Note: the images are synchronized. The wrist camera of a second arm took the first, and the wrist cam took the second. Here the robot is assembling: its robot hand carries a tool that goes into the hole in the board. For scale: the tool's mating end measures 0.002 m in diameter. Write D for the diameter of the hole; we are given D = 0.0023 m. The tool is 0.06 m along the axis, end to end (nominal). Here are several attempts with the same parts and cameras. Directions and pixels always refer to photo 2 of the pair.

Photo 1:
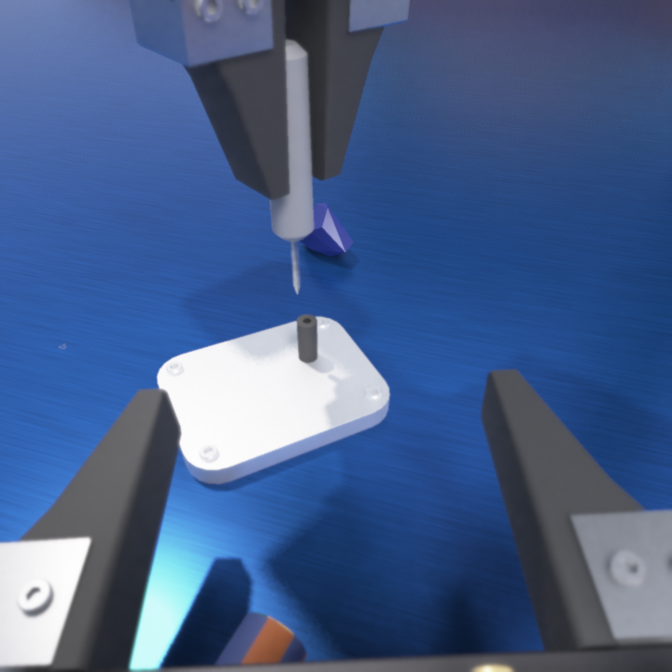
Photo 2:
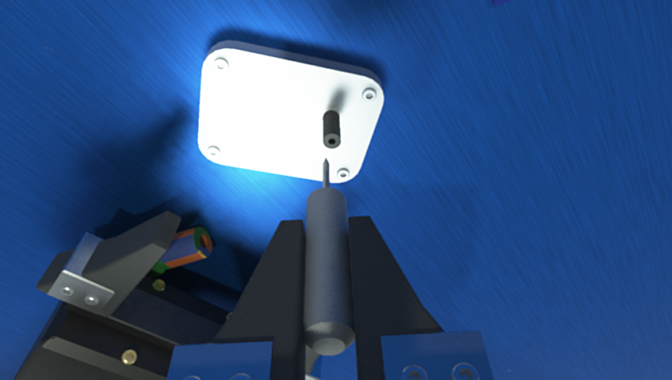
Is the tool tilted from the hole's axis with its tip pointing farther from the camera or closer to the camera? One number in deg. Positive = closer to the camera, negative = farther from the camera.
-2

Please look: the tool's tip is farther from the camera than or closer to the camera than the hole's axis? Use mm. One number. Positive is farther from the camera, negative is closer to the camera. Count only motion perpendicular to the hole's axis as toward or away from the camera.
-1.2

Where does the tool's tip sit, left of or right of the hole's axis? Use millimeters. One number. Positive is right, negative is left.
-1.9

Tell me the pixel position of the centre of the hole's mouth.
[331, 141]

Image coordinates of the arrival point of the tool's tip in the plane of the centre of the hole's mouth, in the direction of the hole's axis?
[325, 138]

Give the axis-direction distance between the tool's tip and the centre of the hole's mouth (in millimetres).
9.3 mm

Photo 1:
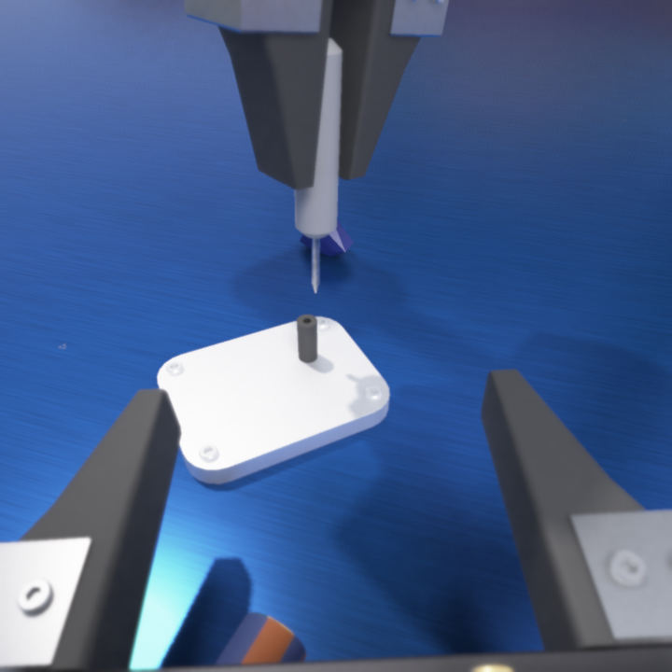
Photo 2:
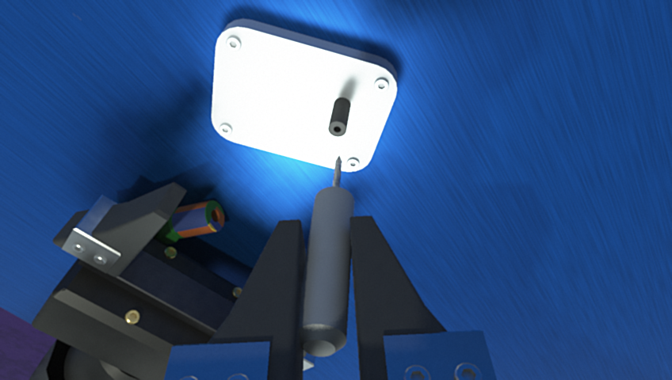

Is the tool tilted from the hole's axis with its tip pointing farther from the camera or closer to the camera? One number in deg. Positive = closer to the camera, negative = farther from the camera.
-2

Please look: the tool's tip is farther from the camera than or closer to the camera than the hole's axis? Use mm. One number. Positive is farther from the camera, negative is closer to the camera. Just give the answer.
+1.5

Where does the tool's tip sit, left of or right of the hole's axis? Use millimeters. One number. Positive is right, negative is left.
+2.0

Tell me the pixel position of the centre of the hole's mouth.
[337, 129]

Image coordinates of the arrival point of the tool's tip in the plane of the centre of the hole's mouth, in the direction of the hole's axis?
[343, 134]

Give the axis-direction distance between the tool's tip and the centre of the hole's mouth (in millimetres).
9.6 mm
